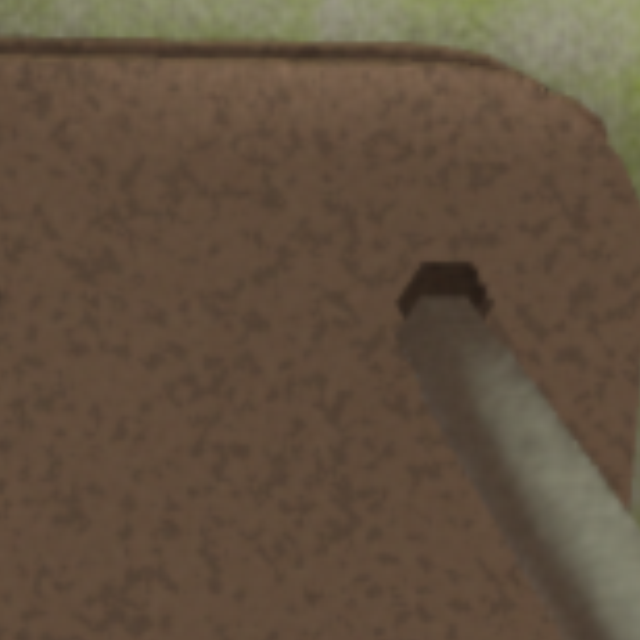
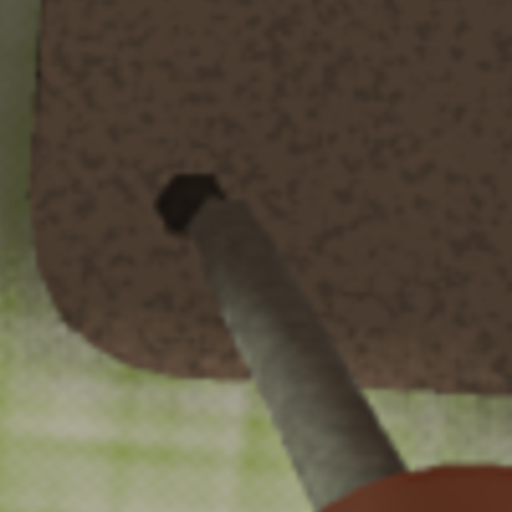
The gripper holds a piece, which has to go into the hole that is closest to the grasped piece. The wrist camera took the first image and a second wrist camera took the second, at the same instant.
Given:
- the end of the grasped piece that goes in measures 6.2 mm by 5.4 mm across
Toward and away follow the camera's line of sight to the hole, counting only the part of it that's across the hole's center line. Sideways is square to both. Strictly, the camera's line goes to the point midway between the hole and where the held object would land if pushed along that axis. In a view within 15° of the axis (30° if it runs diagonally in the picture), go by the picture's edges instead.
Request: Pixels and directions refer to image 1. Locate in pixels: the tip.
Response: [440, 335]
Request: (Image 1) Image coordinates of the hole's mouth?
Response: [444, 303]
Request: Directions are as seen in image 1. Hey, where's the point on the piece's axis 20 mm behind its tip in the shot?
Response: [500, 427]
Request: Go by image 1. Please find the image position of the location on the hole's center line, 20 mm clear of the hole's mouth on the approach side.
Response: [514, 388]
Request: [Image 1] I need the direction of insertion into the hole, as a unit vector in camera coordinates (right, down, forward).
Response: [-0.02, -0.24, 0.97]
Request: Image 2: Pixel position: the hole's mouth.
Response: [192, 205]
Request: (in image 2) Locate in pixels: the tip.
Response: [222, 227]
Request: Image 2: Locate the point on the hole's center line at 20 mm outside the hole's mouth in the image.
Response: [217, 275]
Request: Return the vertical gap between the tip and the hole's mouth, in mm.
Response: 7
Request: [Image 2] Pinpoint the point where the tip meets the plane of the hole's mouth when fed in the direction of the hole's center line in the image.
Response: [213, 204]
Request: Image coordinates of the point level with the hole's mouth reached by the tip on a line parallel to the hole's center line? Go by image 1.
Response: [417, 306]
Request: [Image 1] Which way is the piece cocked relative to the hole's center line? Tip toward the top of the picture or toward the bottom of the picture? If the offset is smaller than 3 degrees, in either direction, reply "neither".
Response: neither
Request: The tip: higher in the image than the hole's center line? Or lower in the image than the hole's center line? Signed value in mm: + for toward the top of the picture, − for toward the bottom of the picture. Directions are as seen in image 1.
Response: 0
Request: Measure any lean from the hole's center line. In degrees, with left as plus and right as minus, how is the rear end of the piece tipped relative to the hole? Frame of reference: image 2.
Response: -2°
